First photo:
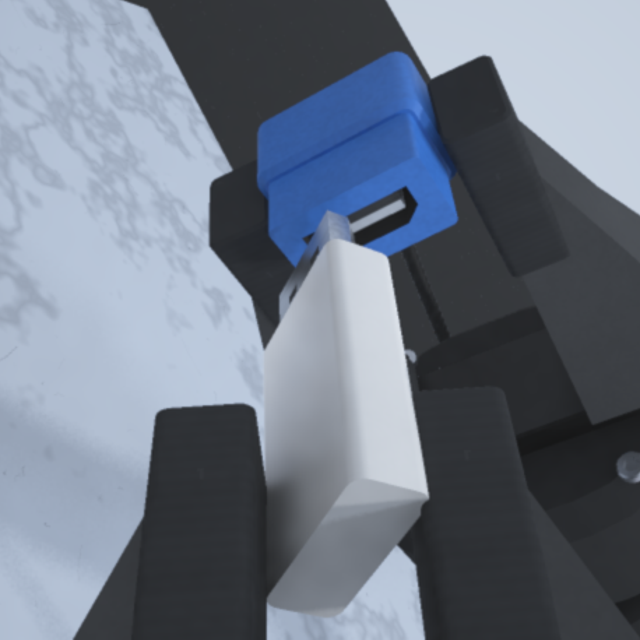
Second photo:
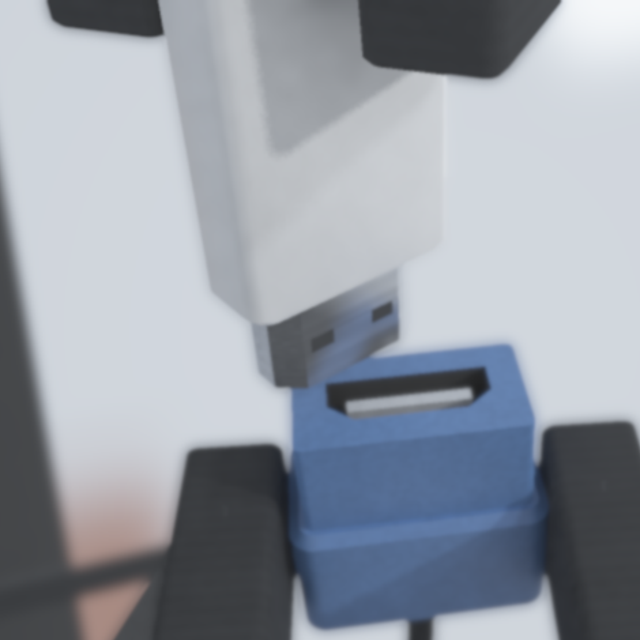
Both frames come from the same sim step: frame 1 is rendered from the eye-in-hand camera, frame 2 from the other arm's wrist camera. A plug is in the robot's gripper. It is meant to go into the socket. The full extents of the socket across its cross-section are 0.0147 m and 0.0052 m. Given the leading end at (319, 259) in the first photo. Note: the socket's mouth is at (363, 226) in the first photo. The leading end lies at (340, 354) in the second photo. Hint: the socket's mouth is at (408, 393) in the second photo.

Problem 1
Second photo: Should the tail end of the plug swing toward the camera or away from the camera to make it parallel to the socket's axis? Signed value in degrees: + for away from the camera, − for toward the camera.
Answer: -1
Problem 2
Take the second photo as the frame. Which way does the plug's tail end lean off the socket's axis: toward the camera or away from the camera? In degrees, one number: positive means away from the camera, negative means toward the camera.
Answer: 1
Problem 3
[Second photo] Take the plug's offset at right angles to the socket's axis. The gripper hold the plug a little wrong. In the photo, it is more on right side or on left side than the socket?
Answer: Left side
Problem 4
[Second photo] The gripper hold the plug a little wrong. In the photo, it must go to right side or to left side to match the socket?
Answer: Right side
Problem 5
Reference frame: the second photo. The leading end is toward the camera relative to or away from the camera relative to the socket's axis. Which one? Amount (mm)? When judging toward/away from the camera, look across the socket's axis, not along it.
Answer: Away, 1.4 mm
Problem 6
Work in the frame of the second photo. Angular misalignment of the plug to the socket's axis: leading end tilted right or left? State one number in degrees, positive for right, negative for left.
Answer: -2
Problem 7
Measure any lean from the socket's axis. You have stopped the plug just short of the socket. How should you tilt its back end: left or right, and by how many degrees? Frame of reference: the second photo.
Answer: Left, 2°
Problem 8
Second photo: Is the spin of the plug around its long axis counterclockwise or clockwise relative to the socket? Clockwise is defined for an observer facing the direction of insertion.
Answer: Counterclockwise
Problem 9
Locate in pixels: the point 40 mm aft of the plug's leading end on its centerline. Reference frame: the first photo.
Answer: (342, 530)
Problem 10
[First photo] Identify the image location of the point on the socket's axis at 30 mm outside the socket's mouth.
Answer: (385, 408)
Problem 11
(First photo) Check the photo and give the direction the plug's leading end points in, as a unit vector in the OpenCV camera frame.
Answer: [-0.09, -0.64, 0.76]
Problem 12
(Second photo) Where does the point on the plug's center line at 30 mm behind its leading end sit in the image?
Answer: (311, 7)
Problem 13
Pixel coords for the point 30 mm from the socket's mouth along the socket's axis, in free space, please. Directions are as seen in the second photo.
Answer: (387, 70)
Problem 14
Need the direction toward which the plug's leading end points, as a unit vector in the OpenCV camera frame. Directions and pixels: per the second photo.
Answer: [0.00, 0.81, 0.59]
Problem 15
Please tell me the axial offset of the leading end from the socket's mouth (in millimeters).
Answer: 4.1 mm
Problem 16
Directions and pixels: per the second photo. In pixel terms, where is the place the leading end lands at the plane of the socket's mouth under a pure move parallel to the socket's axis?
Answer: (344, 389)
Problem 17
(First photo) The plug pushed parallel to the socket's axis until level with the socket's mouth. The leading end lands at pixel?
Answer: (318, 238)
